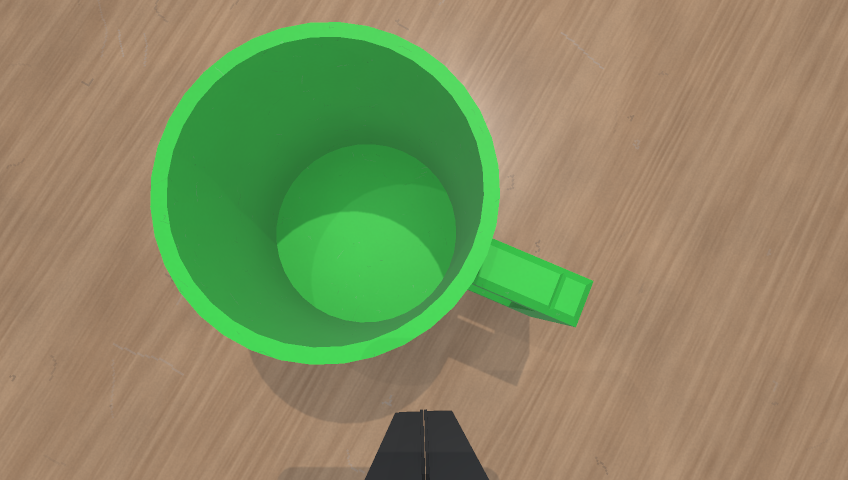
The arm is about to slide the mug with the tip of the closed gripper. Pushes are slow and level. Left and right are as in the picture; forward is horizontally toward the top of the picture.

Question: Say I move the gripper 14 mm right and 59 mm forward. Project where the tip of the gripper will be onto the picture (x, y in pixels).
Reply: (469, 225)

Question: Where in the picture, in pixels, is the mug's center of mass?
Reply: (373, 226)

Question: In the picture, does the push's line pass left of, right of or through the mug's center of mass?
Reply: Right of it

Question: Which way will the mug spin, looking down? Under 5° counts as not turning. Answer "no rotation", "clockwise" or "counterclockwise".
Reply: counterclockwise
